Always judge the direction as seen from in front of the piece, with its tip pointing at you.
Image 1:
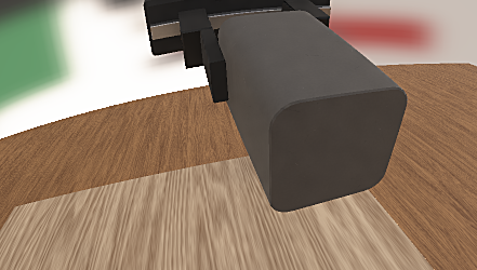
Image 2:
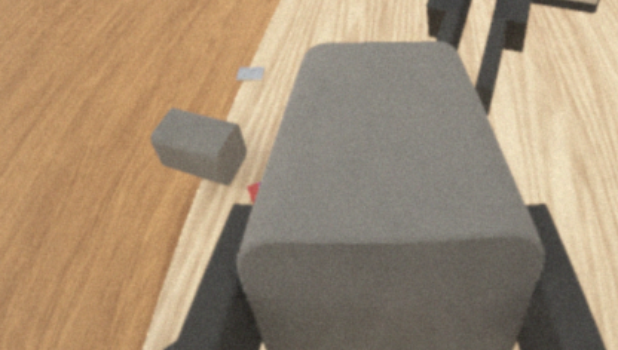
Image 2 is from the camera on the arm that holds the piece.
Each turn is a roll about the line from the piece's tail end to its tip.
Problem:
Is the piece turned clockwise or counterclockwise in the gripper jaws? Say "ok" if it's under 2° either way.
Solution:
ok

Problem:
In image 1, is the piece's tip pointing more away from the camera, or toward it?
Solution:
Toward
